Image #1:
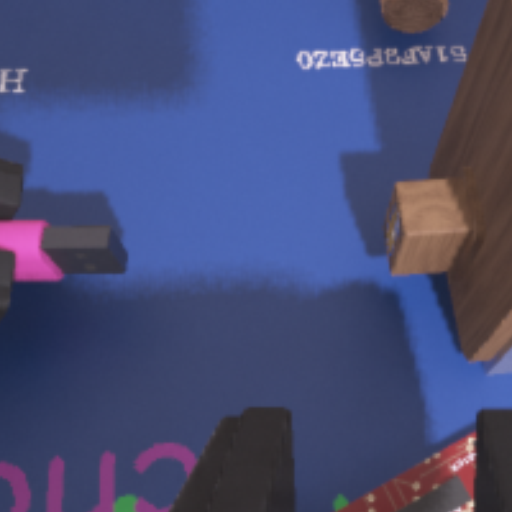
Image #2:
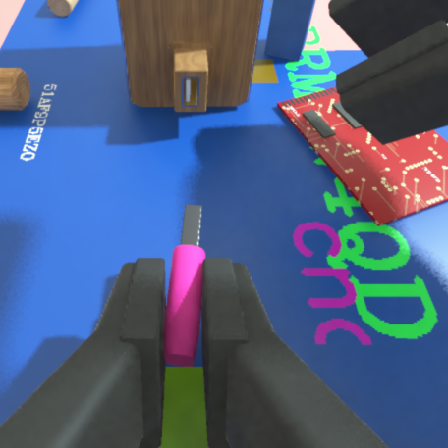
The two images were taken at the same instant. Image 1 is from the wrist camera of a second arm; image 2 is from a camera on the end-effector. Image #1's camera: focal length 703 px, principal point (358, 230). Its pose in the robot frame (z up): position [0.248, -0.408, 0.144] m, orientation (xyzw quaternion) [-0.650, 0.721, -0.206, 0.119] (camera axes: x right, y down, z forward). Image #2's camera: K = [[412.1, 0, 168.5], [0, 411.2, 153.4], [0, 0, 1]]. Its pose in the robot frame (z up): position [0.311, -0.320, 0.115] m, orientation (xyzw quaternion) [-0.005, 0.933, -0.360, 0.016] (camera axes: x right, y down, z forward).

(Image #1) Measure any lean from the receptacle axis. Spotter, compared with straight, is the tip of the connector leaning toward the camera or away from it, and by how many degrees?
Toward the camera, 7°
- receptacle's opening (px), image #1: (392, 230)
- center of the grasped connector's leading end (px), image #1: (118, 250)
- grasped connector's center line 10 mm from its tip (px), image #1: (64, 250)
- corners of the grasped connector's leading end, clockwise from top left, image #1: (110, 224), (129, 252), (126, 274), (107, 247)
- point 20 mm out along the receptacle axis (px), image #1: (291, 237)
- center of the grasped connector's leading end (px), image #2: (193, 215)
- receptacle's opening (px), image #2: (190, 92)
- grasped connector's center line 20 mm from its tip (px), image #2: (186, 288)
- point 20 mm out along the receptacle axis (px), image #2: (191, 131)
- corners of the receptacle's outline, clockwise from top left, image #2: (183, 78), (197, 78), (197, 105), (183, 105)
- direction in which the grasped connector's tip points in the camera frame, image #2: [0.12, -0.79, 0.60]
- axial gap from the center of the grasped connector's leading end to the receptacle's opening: 52 mm
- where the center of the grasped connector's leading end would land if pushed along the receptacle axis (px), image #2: (190, 92)
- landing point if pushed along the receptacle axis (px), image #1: (392, 230)
